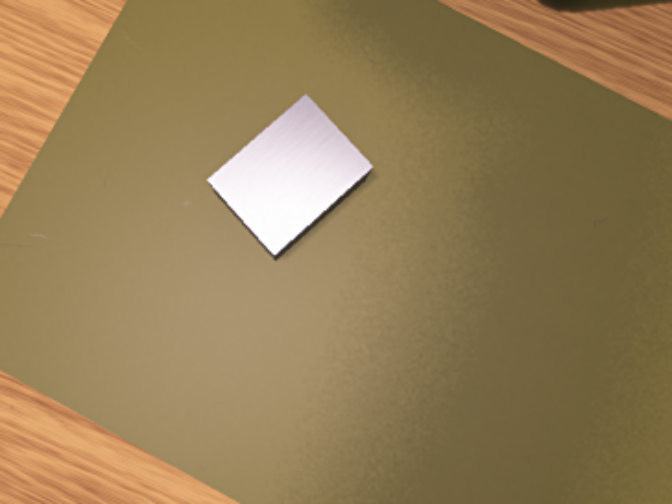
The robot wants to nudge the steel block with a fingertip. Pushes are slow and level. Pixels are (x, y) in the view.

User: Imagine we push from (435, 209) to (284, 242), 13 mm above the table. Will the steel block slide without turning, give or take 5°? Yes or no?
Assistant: No
